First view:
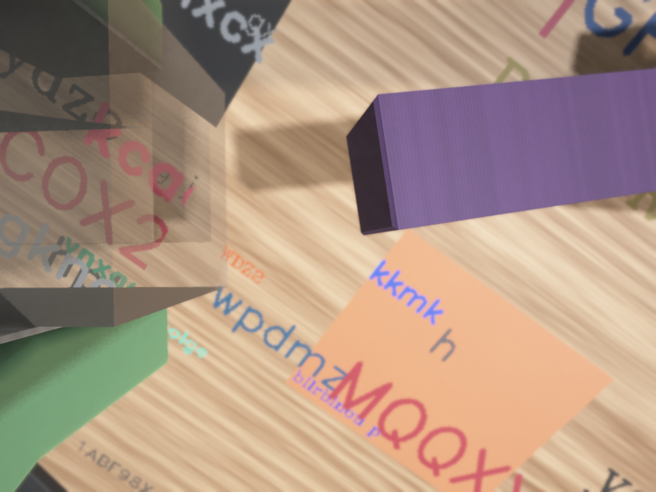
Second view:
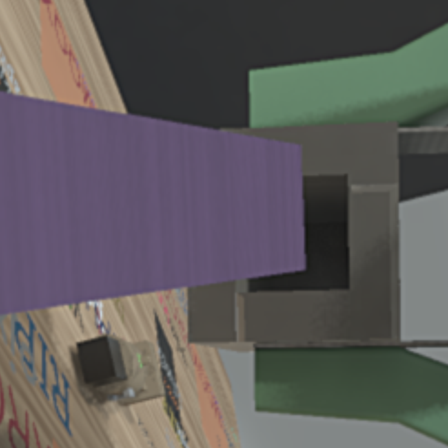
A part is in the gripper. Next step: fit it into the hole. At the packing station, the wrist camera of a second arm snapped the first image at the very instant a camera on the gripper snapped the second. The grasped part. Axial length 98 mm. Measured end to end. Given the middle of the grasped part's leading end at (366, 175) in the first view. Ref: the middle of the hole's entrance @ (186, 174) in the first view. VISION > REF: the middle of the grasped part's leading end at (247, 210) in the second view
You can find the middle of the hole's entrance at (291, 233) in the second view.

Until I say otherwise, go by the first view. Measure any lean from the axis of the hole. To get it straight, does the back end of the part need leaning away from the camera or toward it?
Toward the camera
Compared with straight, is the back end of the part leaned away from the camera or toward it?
Away from the camera
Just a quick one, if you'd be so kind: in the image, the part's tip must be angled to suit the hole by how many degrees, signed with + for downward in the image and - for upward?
-5°
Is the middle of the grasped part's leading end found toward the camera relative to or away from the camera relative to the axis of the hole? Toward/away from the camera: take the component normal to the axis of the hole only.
away
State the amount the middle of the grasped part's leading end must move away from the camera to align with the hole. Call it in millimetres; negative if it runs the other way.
-3.2
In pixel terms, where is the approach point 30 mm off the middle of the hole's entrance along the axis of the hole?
(444, 168)
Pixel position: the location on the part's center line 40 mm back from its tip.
(641, 140)
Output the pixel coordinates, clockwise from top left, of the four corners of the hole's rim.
(151, 80), (209, 125), (211, 241), (154, 242)
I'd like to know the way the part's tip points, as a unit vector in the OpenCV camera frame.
[-0.97, 0.15, -0.17]
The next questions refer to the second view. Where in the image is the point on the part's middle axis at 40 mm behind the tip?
(78, 209)
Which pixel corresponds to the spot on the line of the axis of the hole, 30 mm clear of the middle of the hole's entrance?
(265, 198)
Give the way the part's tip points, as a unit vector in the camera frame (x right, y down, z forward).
[0.36, -0.14, 0.92]
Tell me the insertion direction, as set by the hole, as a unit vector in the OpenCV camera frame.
[0.13, 0.00, 0.99]
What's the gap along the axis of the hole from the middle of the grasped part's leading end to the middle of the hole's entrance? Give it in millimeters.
21.2 mm
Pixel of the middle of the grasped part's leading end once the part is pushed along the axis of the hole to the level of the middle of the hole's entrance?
(268, 233)
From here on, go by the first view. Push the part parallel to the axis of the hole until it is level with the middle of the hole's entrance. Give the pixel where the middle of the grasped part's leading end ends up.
(196, 179)
